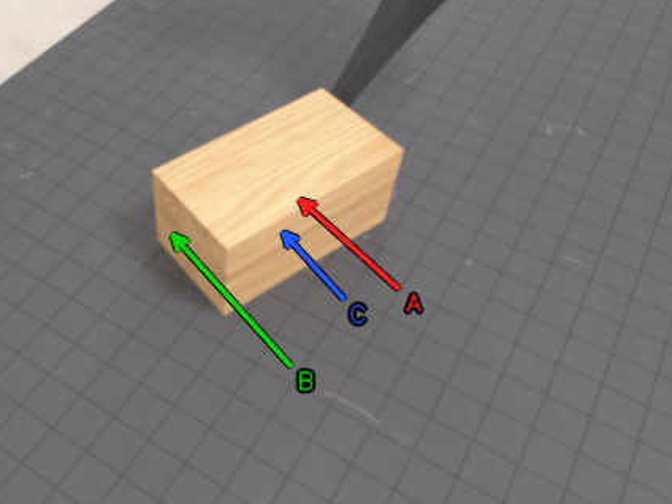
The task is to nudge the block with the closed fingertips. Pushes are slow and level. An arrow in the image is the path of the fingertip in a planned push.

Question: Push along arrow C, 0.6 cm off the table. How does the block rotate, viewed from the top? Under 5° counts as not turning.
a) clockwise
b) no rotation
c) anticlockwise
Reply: b
